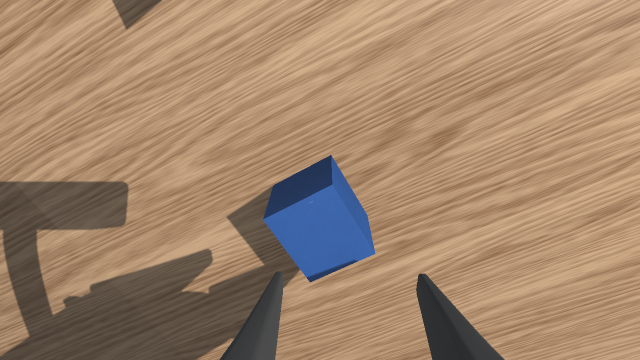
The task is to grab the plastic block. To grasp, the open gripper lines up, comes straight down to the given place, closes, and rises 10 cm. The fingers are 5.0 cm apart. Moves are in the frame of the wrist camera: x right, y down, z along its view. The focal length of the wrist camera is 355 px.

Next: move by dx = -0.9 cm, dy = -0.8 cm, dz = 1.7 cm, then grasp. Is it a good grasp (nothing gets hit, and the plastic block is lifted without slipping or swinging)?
No.

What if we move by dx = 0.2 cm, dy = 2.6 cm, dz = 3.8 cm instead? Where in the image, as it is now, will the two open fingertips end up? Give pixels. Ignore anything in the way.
(295, 311) and (400, 312)

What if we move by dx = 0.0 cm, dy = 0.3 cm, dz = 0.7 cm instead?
(284, 281) and (412, 283)

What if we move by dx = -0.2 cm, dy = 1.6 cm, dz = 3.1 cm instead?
(285, 295) and (394, 297)

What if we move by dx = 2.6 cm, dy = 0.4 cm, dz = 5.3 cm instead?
(342, 258) and (438, 259)
